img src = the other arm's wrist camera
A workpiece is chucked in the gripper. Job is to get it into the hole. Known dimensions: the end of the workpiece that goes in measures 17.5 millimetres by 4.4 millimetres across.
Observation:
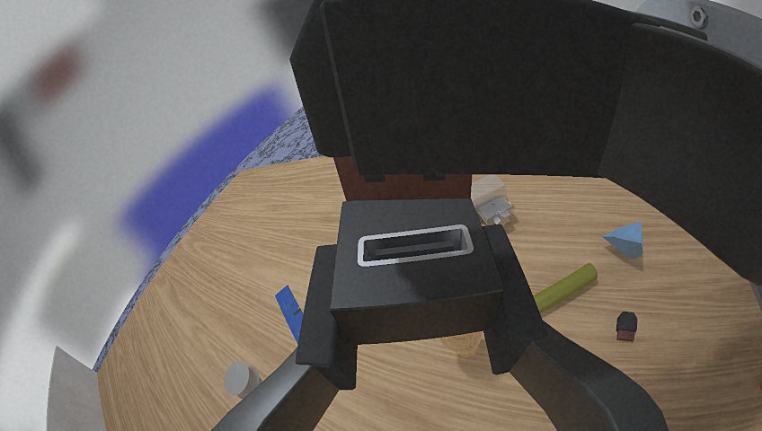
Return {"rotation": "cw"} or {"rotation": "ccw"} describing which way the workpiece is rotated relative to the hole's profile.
{"rotation": "cw"}

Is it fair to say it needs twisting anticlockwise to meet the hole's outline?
Yes
